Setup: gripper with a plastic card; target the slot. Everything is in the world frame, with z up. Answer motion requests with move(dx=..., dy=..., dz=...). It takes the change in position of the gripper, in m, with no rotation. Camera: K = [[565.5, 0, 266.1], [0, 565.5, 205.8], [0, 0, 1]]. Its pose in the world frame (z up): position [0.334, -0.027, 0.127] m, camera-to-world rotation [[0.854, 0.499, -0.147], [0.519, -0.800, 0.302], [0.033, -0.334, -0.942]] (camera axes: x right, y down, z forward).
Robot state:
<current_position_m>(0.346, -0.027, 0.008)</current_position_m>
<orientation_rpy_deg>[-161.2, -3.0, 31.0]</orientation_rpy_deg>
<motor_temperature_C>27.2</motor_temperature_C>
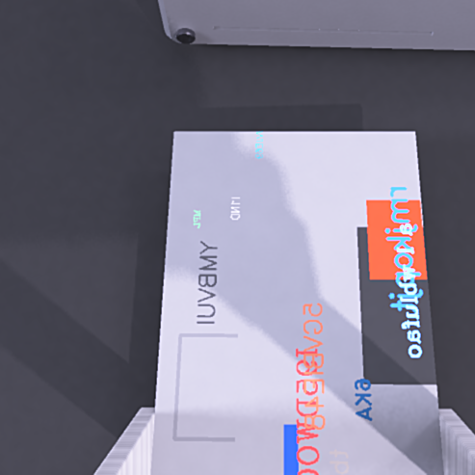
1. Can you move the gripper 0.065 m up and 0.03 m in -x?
move(dx=-0.030, dy=0.000, dz=0.065)

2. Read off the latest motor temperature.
27.2 C

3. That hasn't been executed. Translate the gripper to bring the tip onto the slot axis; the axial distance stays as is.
move(dx=0.007, dy=0.004, dz=-0.002)
